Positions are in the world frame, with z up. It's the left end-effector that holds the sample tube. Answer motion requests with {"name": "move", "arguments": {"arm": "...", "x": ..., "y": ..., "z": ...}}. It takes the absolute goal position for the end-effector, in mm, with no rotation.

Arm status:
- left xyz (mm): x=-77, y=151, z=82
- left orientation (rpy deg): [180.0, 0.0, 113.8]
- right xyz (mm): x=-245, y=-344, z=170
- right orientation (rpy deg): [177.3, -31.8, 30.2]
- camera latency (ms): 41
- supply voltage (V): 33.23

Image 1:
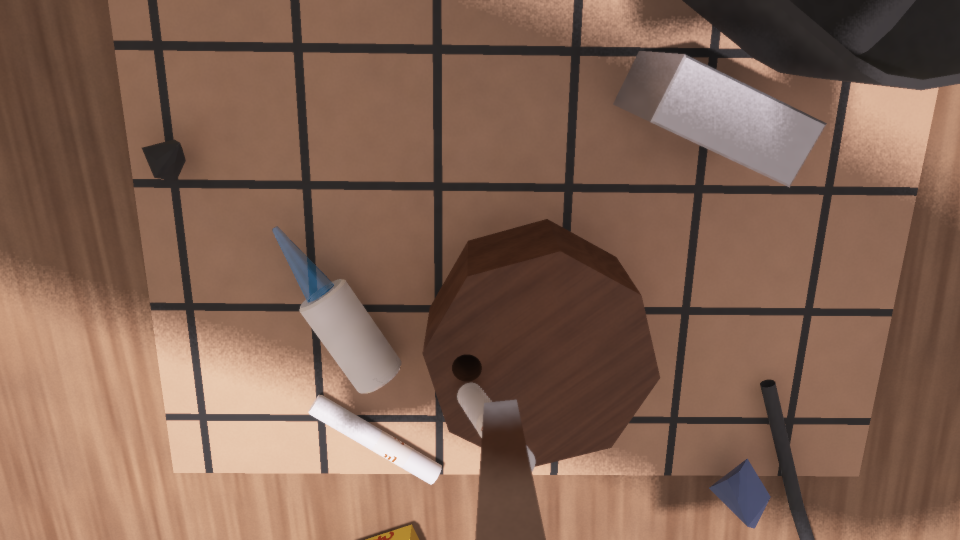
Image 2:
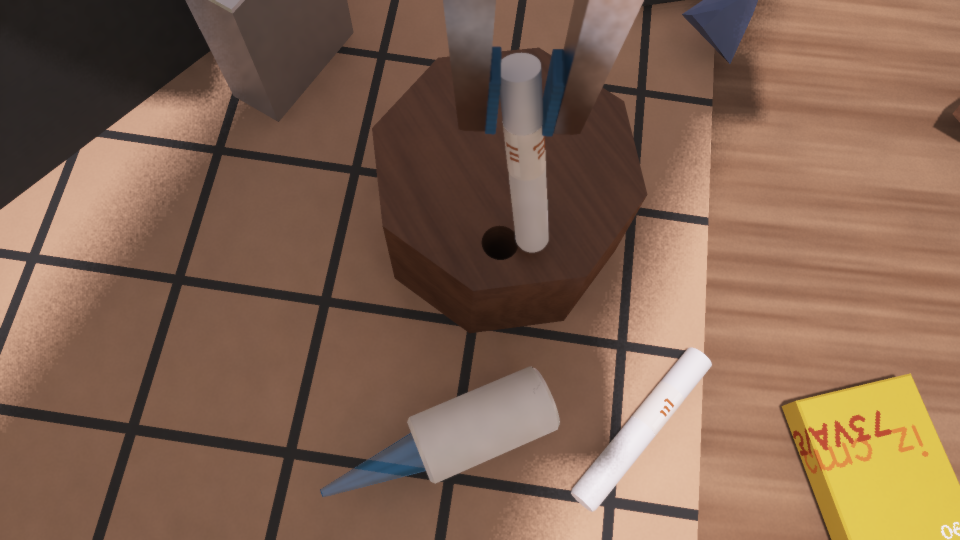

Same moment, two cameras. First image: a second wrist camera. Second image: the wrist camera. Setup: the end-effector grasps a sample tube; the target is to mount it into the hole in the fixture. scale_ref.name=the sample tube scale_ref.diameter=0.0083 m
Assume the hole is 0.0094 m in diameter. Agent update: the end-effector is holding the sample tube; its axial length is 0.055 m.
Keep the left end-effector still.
{"name": "move", "arguments": {"arm": "left", "x": -77, "y": 151, "z": 82}}
